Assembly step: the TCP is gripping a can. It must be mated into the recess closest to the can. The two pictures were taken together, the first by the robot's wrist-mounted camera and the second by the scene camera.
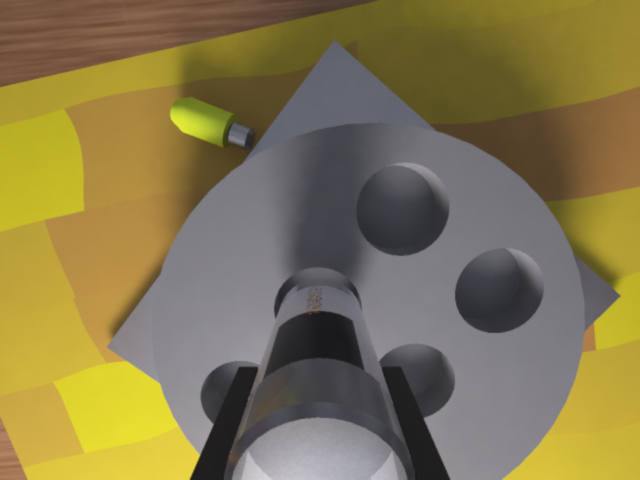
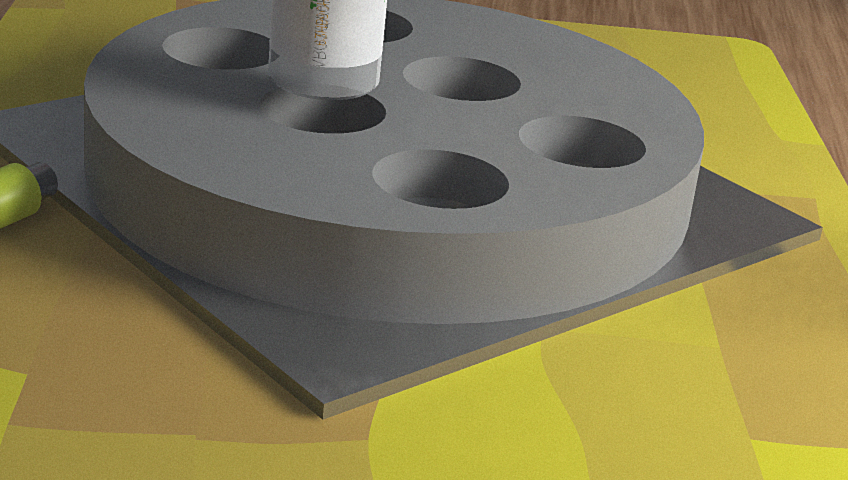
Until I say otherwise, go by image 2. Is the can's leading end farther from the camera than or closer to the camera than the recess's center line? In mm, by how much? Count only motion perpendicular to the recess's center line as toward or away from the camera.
farther, 1.5 mm
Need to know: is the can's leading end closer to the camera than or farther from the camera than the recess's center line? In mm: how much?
farther, 1.5 mm
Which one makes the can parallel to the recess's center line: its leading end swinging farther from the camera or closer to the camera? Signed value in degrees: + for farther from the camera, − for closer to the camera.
-0.2
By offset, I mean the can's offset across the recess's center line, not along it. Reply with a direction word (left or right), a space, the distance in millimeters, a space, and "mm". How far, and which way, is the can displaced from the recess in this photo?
left 0.6 mm
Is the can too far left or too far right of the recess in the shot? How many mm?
Left, 0.6 mm
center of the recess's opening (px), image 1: (317, 310)
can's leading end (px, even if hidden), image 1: (320, 316)
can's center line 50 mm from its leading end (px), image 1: (320, 376)
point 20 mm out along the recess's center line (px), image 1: (317, 326)
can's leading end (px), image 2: (323, 80)
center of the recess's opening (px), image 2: (323, 107)
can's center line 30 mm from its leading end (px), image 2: (329, 5)
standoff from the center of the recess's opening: 10.6 mm
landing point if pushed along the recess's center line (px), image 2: (321, 106)
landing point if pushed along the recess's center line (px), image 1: (320, 308)
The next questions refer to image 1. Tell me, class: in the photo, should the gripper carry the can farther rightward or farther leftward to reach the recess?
It should carry it farther leftward.
